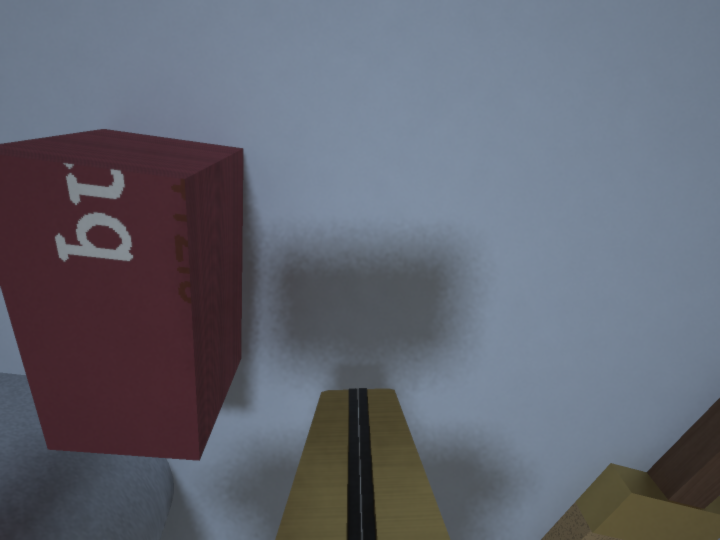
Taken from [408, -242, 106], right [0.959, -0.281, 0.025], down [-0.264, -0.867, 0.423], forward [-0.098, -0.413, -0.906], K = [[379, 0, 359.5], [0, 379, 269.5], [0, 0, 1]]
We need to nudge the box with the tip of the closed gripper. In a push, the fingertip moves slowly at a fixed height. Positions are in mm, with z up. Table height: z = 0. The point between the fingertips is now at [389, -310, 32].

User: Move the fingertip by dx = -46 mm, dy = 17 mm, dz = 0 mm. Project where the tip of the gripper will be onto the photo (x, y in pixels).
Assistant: [160, 391]

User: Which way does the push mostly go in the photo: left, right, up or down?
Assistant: left

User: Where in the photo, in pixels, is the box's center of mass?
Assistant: [150, 291]

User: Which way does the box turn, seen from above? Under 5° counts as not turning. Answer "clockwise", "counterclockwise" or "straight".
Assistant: clockwise
